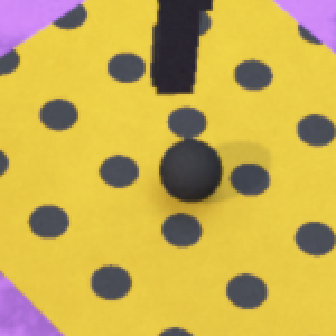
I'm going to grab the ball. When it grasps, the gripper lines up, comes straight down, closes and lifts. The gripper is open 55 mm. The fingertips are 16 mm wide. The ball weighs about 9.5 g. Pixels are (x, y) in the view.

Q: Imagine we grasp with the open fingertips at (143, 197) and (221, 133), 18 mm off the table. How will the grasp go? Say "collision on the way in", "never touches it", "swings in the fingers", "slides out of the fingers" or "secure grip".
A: secure grip
